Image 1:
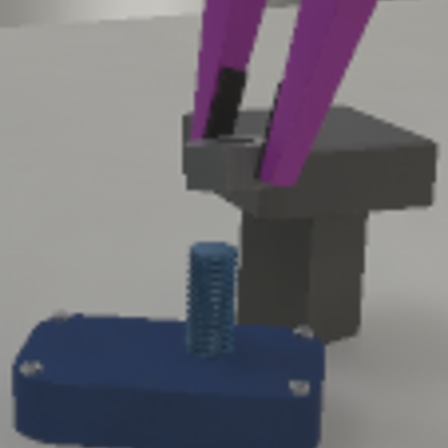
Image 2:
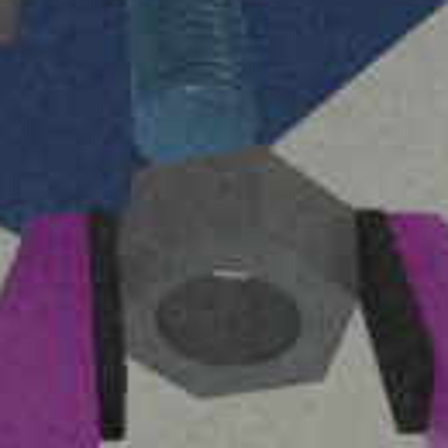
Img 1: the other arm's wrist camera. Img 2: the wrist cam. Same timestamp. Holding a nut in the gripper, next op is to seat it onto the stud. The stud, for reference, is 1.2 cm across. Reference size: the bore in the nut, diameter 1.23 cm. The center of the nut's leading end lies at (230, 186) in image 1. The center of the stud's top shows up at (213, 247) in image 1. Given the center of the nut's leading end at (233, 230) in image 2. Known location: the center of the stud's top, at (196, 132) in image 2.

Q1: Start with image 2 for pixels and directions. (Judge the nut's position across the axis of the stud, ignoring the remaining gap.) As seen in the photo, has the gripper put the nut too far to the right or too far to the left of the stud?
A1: It has put it too far to the right.
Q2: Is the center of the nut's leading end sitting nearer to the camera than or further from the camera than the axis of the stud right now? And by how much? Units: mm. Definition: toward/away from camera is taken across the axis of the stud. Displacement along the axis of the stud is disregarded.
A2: 2.4 mm nearer
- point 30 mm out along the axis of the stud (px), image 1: (218, 121)
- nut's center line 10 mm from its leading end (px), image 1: (229, 142)
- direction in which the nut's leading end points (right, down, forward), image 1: [0.04, 0.98, 0.20]
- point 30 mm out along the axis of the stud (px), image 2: (222, 388)
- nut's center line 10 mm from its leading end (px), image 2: (228, 319)
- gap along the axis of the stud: 15.1 mm
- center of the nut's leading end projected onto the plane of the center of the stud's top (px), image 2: (219, 111)
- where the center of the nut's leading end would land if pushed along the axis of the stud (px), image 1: (227, 248)
